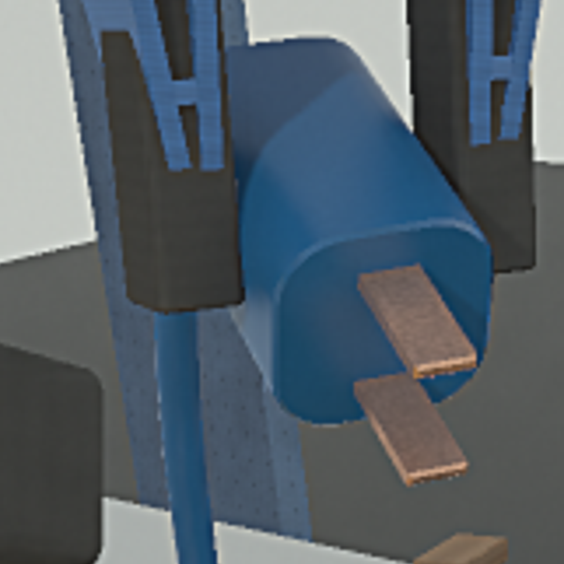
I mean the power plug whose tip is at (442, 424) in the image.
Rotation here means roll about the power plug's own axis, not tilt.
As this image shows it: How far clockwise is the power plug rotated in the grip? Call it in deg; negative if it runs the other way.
-6
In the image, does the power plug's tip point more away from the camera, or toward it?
toward
